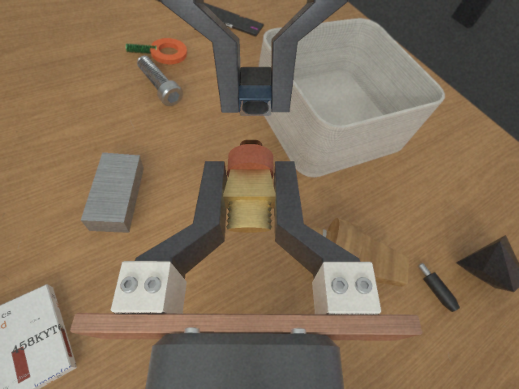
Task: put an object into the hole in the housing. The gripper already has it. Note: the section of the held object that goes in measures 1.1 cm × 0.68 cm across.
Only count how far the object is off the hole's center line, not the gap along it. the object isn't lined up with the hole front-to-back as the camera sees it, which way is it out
back, away from the camera
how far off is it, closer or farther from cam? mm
farther, 14.7 mm
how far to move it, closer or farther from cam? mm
closer, 14.7 mm
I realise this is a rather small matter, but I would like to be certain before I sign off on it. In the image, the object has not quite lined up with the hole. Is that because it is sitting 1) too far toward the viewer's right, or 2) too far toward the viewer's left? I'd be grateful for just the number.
2
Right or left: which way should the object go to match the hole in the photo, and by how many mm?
Right, 1.7 mm
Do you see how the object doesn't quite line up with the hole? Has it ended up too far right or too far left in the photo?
It's ended up too far left.
